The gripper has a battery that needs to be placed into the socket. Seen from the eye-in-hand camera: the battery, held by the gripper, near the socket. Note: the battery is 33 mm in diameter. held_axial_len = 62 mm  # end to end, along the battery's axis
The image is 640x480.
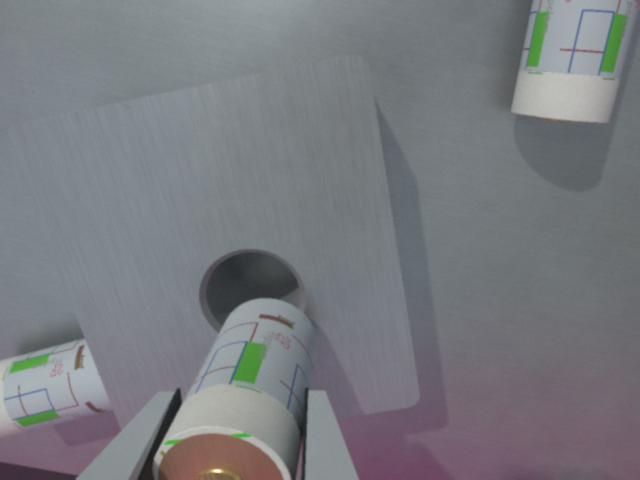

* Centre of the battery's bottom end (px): (269, 340)
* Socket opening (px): (252, 298)
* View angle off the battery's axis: 34°
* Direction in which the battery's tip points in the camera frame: [0.09, -0.33, 0.94]
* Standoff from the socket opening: 0.7 cm
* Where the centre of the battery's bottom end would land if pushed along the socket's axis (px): (271, 329)

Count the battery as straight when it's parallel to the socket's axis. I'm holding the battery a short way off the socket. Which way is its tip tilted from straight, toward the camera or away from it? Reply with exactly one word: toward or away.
toward

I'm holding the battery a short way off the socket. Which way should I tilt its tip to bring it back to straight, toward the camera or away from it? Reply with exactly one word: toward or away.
away

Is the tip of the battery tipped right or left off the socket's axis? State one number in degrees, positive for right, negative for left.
+5

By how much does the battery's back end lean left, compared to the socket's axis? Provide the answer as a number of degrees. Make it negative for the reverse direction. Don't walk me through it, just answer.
+5

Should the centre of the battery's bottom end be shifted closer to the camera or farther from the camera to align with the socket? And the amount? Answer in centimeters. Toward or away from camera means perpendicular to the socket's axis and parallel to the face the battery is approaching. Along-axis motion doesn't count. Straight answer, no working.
Closer, 1.0 cm

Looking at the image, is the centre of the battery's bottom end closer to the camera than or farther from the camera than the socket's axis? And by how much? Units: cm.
Farther, 1.0 cm

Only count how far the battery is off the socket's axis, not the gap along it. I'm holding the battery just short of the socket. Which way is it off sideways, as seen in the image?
Right.

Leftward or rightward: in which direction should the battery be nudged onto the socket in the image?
Leftward
